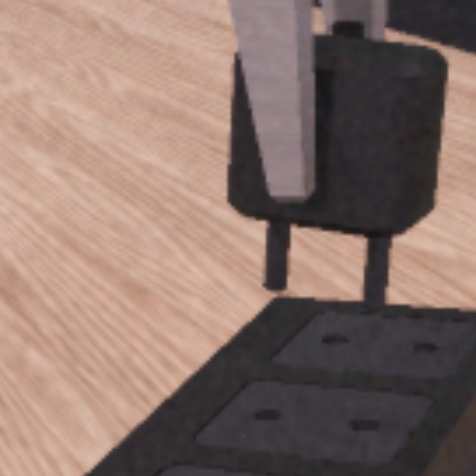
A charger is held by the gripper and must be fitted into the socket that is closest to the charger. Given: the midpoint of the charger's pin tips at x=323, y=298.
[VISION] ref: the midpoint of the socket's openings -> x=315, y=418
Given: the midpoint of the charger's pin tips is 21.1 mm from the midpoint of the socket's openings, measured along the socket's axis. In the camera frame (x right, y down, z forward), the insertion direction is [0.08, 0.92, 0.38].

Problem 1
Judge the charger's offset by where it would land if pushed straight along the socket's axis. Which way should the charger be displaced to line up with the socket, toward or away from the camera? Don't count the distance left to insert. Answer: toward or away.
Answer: toward

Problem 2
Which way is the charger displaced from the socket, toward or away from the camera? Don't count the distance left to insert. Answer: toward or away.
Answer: away

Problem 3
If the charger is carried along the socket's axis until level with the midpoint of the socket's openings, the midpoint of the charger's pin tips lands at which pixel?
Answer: x=329, y=404

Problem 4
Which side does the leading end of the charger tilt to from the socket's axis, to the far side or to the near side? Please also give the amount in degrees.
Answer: 2° to the near side

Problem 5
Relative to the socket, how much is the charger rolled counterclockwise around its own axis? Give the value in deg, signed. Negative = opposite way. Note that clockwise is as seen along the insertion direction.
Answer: 0

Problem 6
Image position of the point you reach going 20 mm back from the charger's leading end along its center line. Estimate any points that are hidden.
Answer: x=331, y=190

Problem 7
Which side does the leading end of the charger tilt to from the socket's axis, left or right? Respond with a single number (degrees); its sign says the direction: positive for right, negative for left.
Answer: -7

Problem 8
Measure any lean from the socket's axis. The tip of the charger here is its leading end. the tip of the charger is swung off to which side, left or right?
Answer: left
